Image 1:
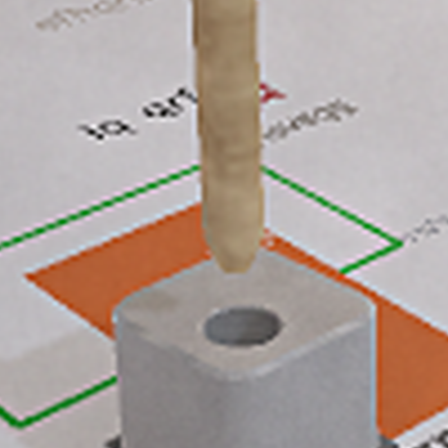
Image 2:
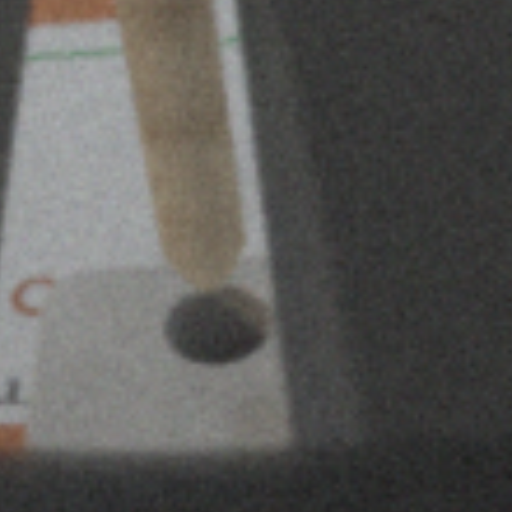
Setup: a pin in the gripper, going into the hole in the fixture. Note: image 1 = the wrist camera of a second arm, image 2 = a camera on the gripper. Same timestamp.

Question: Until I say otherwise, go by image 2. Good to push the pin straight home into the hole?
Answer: Yes. It's lined up and straight, so slide it straight in.
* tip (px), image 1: (235, 266)
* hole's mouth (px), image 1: (241, 325)
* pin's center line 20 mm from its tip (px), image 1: (230, 156)
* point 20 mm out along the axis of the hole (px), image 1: (236, 217)
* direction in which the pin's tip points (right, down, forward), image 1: [0.06, 0.94, 0.34]
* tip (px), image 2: (208, 275)
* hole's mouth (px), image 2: (219, 323)
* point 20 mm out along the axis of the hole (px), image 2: (201, 216)
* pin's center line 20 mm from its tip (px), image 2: (189, 158)
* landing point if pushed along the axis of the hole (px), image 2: (217, 329)
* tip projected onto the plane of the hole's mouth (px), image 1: (237, 322)
